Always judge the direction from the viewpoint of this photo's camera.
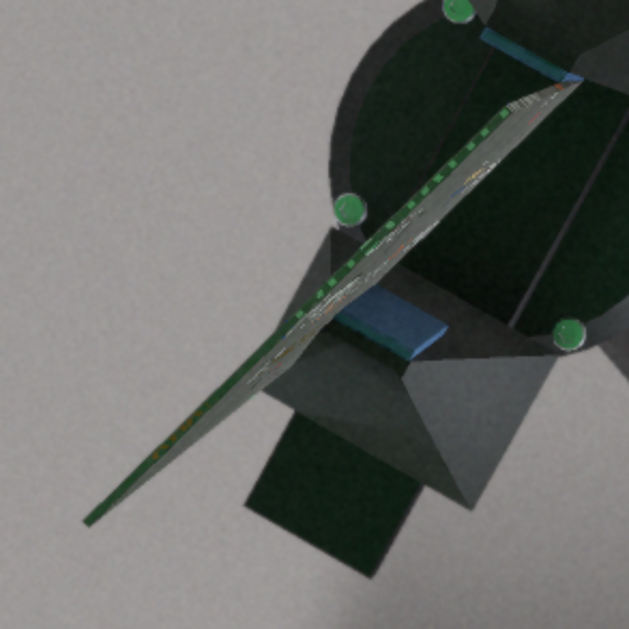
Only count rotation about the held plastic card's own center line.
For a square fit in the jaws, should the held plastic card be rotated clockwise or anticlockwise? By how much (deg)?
17° anticlockwise

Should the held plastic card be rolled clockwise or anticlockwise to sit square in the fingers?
Anticlockwise
